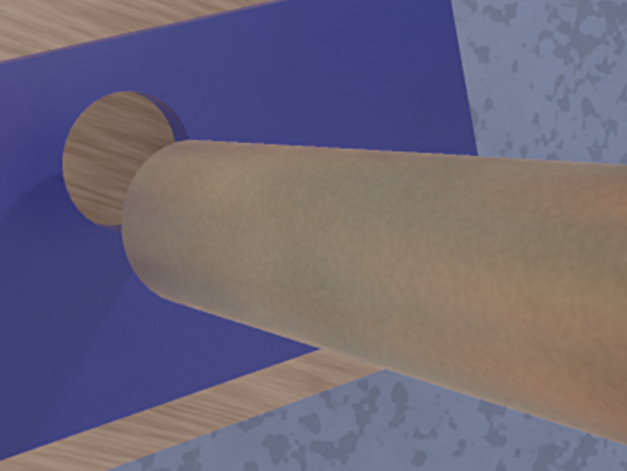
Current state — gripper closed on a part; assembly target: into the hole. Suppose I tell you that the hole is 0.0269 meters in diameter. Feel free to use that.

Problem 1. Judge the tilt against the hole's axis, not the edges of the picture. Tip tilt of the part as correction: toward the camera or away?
As correction, the tip should be tilted 4° away from the camera.

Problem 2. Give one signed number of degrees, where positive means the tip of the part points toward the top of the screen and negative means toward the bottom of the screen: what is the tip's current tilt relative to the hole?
-5

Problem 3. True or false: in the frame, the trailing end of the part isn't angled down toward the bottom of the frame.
True

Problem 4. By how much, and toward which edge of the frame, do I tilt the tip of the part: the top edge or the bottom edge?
5° toward the top edge

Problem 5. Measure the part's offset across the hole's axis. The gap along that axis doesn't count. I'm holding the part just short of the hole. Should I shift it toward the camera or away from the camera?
I should shift it away from the camera.

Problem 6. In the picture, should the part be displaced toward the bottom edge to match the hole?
No

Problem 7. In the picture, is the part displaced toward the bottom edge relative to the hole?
Yes

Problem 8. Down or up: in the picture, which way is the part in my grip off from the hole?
down
